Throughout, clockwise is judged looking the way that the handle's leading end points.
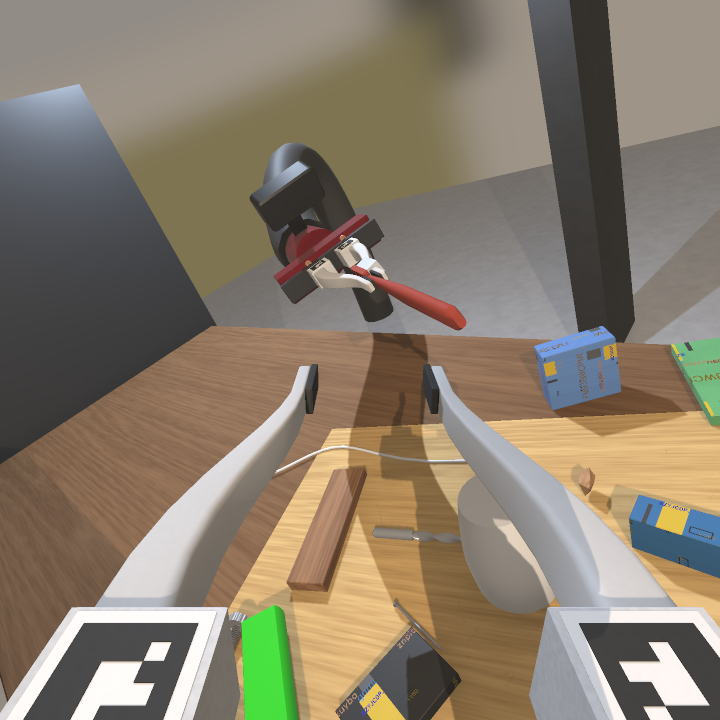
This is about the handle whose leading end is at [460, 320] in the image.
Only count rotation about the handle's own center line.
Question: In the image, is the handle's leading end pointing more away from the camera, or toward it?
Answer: Toward
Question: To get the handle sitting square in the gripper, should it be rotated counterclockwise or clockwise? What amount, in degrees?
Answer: Counterclockwise, 9 degrees
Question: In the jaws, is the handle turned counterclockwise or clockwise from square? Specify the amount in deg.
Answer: Clockwise, 9 degrees
